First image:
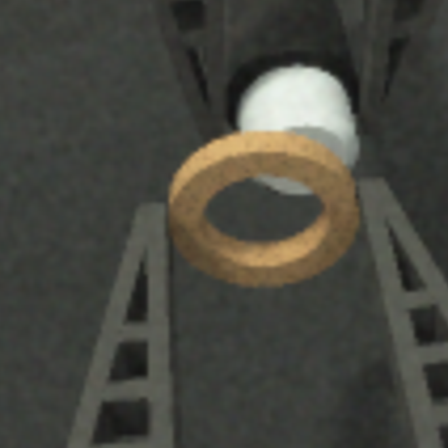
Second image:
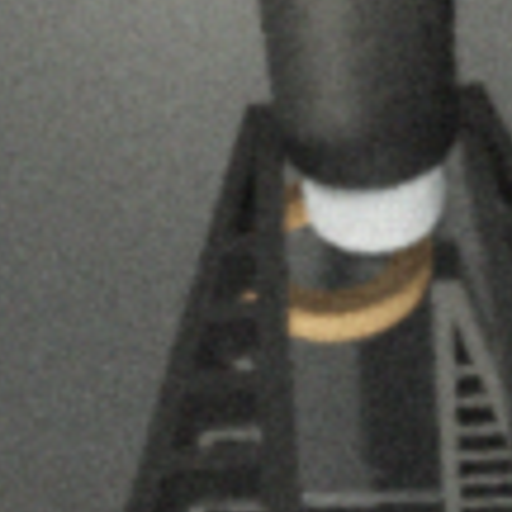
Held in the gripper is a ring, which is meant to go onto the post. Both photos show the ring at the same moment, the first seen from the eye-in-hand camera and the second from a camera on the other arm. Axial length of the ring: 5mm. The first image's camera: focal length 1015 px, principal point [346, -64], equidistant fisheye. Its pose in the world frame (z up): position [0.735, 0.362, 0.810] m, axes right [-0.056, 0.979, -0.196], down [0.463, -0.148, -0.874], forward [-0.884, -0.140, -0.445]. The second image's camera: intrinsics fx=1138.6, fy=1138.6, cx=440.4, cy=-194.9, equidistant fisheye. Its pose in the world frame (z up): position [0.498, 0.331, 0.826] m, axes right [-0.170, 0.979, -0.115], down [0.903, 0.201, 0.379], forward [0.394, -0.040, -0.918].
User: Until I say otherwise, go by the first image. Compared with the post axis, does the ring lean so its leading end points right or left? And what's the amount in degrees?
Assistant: Right, 2°
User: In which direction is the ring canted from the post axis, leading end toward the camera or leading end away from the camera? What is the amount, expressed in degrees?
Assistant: Away, 1°
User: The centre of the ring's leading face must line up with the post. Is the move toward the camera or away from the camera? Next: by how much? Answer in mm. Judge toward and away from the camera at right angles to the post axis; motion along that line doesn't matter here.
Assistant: Toward, 1 mm
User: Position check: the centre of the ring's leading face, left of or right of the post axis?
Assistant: Left
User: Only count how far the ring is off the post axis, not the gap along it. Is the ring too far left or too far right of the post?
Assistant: left
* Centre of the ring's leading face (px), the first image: [263, 200]
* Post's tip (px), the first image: [302, 161]
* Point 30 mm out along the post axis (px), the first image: [327, 302]
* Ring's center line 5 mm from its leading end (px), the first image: [264, 222]
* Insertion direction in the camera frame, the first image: [-0.15, -0.48, 0.86]
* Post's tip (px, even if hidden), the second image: [375, 210]
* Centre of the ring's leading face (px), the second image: [330, 241]
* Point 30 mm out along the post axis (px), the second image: [388, 338]
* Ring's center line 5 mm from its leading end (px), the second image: [332, 263]
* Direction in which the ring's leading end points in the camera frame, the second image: [0.01, -0.90, -0.43]
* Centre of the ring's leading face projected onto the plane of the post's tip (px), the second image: [325, 207]
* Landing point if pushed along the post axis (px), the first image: [259, 170]
